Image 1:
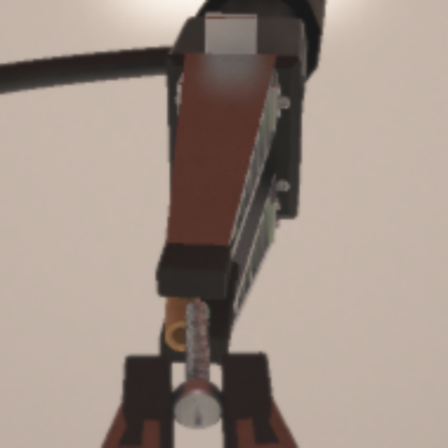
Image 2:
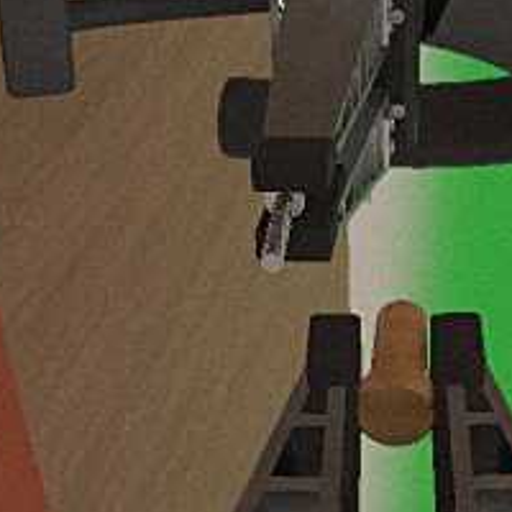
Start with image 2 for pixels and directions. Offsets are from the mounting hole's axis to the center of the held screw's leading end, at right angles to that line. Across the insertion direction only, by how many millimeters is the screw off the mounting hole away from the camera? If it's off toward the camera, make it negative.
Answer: +9.5 mm

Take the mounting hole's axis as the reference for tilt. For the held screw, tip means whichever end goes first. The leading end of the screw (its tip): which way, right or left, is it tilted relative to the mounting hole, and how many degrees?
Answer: Right, 3°

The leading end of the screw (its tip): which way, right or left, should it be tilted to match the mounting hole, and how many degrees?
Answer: Left, 3°

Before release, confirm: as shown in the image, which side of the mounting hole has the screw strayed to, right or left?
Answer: Left
